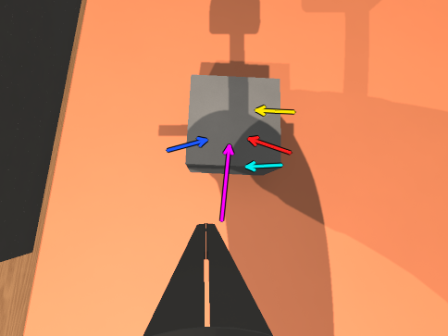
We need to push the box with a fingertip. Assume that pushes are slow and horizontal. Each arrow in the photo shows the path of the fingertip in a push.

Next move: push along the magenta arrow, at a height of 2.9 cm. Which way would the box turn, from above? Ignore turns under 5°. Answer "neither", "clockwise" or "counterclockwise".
neither
